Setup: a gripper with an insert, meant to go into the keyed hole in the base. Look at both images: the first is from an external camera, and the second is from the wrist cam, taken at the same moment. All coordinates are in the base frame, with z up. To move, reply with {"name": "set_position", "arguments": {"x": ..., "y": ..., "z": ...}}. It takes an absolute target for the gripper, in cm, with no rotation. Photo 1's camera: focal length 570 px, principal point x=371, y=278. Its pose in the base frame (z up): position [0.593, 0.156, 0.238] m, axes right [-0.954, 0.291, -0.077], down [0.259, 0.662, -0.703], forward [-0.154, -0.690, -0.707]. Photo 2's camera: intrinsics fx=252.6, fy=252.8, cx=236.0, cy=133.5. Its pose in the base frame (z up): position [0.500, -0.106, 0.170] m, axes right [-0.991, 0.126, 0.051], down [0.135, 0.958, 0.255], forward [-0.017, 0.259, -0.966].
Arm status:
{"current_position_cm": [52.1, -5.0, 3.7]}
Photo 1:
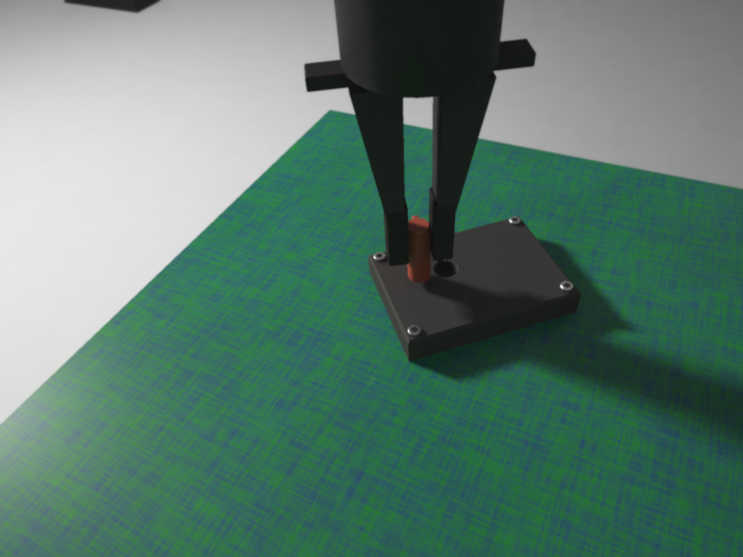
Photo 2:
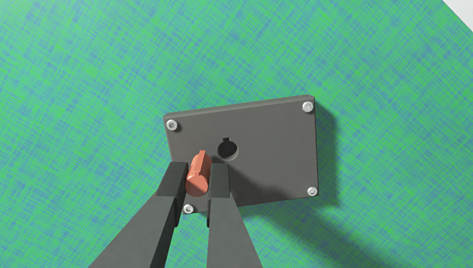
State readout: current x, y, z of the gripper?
[52.1, -5.0, 3.7]

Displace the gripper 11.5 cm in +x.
{"name": "set_position", "arguments": {"x": 63.6, "y": -5.0, "z": 3.7}}

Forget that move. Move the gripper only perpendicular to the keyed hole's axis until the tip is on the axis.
{"name": "set_position", "arguments": {"x": 50.4, "y": -5.4, "z": 3.7}}
